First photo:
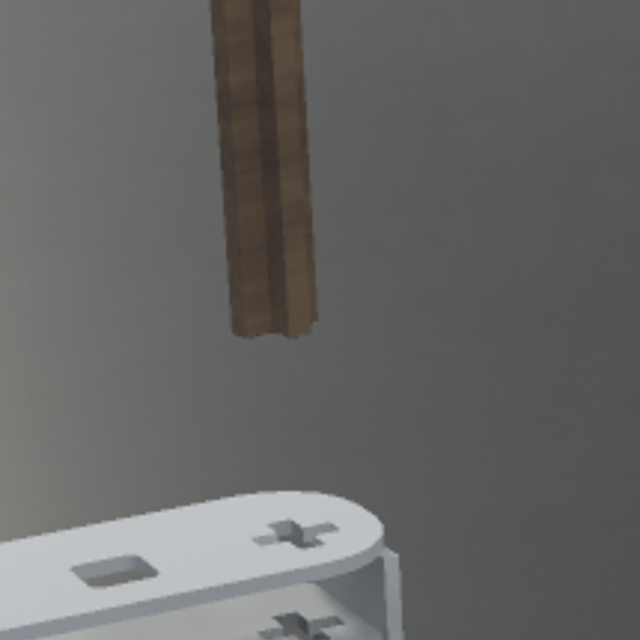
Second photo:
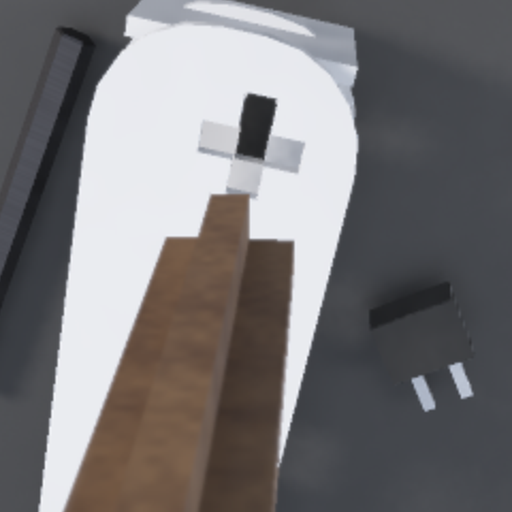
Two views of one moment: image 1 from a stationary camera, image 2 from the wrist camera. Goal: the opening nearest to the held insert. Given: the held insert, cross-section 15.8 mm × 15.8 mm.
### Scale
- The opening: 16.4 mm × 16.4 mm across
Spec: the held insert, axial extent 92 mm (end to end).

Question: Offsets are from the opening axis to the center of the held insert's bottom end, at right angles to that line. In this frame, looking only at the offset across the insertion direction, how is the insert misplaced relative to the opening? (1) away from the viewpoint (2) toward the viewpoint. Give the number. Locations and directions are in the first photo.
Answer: 2

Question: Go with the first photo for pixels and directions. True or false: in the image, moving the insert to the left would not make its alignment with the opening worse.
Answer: False
